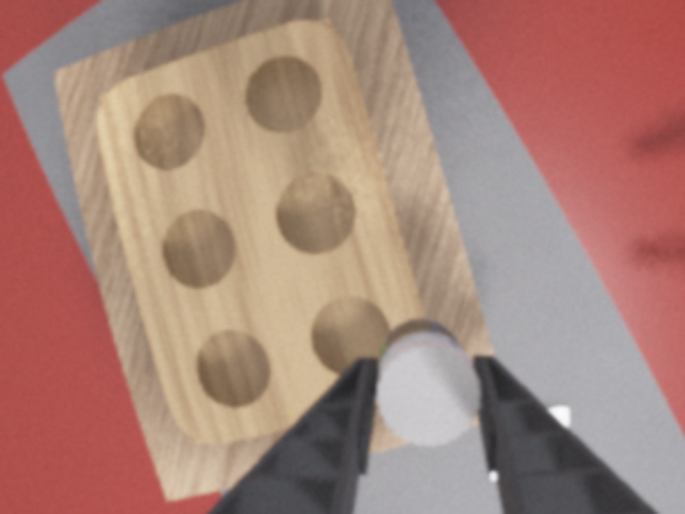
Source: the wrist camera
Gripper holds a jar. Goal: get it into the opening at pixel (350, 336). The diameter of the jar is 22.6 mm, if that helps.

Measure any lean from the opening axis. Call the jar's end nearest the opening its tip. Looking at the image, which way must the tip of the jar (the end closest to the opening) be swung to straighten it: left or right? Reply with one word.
right
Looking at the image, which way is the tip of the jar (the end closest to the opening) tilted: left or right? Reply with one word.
left
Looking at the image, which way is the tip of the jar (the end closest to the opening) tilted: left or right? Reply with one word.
left
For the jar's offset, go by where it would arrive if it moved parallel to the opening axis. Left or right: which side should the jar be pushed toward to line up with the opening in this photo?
left
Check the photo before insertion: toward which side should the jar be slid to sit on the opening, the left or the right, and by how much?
The left, 24.2 mm
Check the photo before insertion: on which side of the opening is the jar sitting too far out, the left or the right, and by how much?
The right, 24.2 mm
